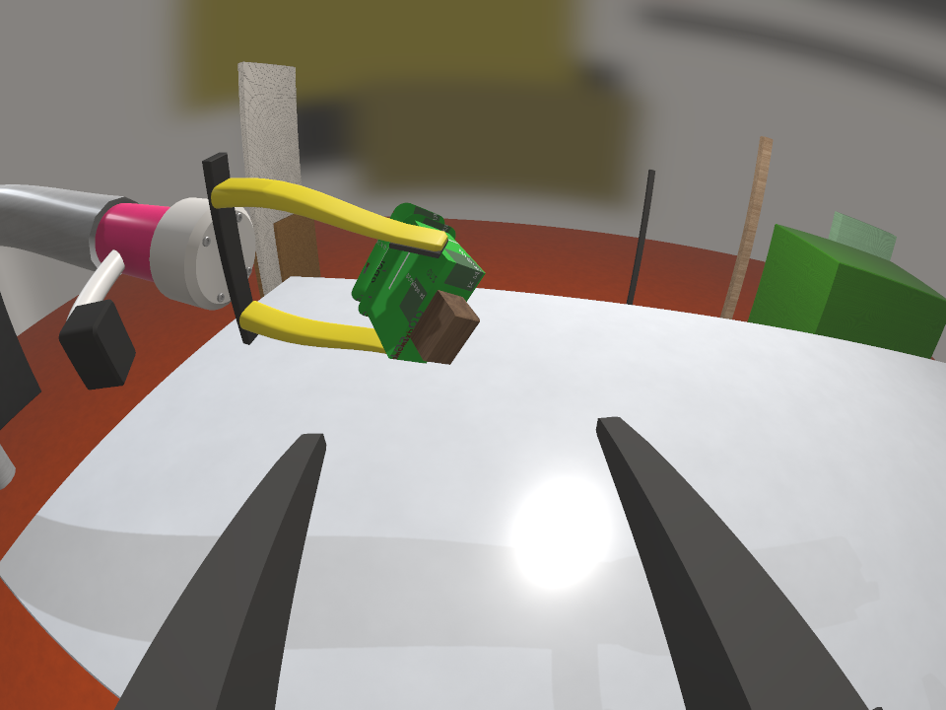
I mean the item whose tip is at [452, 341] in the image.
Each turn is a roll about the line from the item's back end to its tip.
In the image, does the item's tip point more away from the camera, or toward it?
toward

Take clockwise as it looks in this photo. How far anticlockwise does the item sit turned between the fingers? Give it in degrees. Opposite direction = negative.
-27

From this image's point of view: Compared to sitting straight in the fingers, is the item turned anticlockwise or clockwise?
clockwise

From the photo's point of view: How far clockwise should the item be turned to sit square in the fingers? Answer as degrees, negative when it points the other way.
-27
